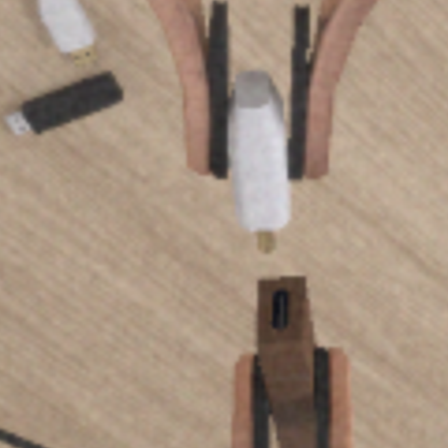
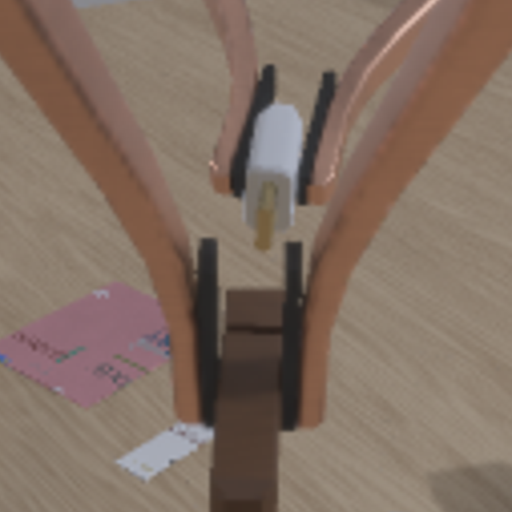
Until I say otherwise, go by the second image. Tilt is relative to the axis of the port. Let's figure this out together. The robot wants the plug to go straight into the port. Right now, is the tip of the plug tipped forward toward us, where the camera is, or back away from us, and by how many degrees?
Back away from us, 4 degrees.
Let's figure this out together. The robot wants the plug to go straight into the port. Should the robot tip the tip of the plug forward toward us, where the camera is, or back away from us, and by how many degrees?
Forward toward us, 4 degrees.
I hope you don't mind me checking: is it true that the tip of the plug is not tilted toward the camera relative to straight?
Yes
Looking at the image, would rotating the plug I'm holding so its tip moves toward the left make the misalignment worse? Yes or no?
Yes
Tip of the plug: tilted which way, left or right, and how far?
4° to the left
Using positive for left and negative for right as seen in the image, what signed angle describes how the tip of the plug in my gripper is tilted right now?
4°
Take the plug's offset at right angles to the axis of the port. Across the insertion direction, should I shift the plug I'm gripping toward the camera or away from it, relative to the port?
I should shift it away from the camera.
